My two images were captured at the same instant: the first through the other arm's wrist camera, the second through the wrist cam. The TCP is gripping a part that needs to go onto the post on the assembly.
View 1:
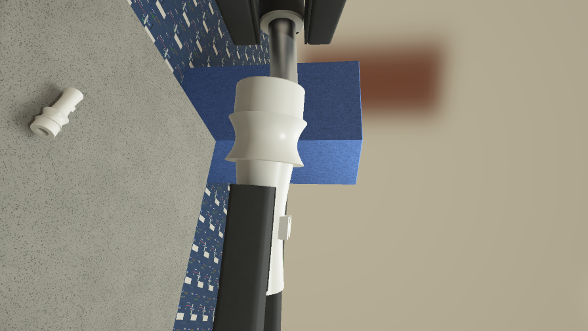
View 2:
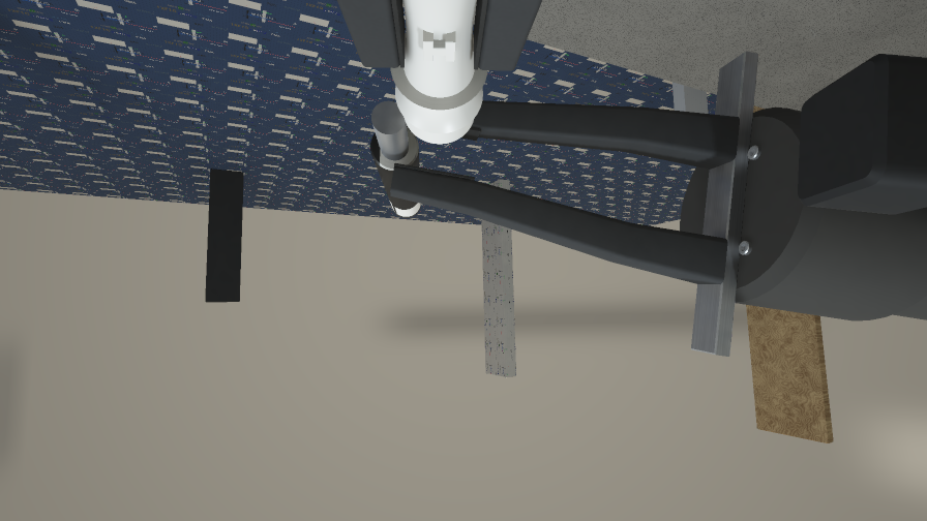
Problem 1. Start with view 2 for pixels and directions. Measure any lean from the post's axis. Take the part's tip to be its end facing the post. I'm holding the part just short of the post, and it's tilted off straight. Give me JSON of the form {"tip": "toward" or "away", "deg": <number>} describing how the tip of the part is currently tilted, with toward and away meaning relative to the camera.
{"tip": "toward", "deg": 7}

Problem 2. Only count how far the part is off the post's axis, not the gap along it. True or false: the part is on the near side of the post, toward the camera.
False

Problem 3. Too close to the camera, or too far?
Too far.

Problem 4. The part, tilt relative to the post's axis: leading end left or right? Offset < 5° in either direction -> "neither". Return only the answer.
neither
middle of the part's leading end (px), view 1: x=271, y=88
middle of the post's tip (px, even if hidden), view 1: x=284, y=99
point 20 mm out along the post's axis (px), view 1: x=286, y=157
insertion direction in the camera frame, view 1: [-0.04, -0.99, 0.12]
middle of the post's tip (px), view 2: x=388, y=117
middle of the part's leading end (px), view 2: x=439, y=110
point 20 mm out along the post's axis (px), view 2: x=382, y=87
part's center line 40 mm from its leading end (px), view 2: x=439, y=13
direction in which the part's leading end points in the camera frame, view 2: [-0.05, 0.17, 0.98]
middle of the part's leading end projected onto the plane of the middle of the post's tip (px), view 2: x=439, y=112
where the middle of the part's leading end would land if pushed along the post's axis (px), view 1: x=270, y=84

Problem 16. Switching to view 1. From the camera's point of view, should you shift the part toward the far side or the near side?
The far side

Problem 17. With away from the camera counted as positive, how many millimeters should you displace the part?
13.8 mm
